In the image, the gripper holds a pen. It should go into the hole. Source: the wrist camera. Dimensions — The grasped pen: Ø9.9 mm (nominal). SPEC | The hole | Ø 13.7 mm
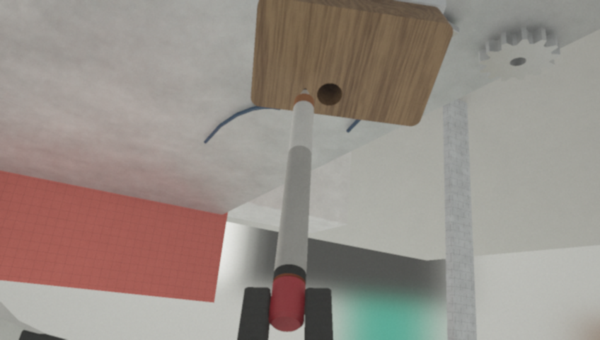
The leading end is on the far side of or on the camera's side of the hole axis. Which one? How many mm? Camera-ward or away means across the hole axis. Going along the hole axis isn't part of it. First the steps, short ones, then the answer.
Leading end at (305, 88), hole at (329, 94)
Gap along the axis ≈ 6.9 mm
Pushed straight in, it lands at (305, 82)
Its miss has a component of 12.6 px towards the camera
Scale that way ≈ 1.68 px/mm
Offset = 12.6 / 1.68 = 7.5 mm
Answer: camera's side, 7.5 mm
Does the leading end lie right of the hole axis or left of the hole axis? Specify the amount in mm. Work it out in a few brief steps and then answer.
Leading end at (305, 88), hole at (329, 94)
Gap along the axis ≈ 6.9 mm
Pushed straight in, it lands at (305, 82)
Its miss has a component of 23.8 px left
Scale that way ≈ 1.87 px/mm
Offset = 23.8 / 1.87 = 12.7 mm
Answer: left, 12.7 mm
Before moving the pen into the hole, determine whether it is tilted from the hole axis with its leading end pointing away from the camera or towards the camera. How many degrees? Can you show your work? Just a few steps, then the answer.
Leading end at (305, 88)
50 mm back along its center line: (300, 145)
If it were straight, that would be at (303, 144)
The difference has a component of 1.0 px away from the camera
At about 1.92 px/mm, that's 1.0 / 1.92 = 0.5 mm
Its back end leans asin(0.5 / 50) = 1° that way, so its leading end points towards the camera
Answer: towards, 1 degree
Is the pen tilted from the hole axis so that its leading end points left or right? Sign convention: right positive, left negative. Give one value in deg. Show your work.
Leading end at (305, 88)
50 mm back along its center line: (300, 145)
If it were straight, that would be at (303, 144)
The difference has a component of 3.2 px left
At about 2.34 px/mm, that's 3.2 / 2.34 = 1.4 mm
Its back end leans asin(1.4 / 50) = 2° that way, so its leading end points right
Answer: 2
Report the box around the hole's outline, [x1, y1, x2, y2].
[316, 83, 342, 105]
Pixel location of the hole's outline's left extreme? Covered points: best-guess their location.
(316, 94)
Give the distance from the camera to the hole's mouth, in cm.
23.1 cm
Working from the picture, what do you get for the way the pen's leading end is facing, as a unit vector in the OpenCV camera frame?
[0.05, -0.64, 0.77]
